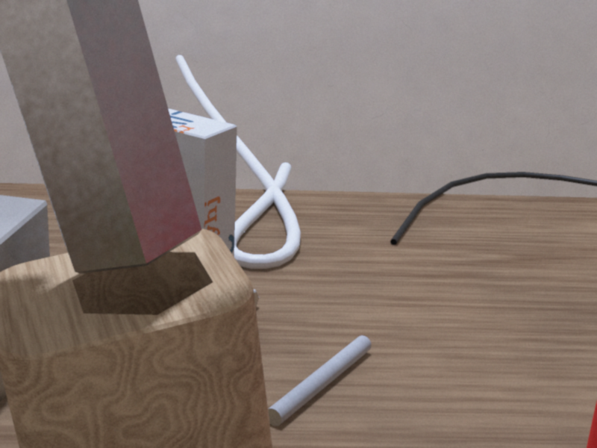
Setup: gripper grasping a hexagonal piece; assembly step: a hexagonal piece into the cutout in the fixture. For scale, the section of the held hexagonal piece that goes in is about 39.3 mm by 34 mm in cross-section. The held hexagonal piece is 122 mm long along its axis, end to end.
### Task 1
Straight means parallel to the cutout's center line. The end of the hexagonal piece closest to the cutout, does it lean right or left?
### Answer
It leans right.
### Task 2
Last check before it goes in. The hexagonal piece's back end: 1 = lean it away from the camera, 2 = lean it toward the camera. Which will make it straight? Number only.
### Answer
2
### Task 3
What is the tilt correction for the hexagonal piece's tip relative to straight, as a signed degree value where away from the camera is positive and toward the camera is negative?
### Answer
+4.2°
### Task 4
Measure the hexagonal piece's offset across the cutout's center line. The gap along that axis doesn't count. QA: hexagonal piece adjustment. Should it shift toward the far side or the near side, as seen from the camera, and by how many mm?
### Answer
Near side, 3.6 mm
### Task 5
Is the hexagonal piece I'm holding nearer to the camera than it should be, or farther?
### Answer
It's farther than it should be.
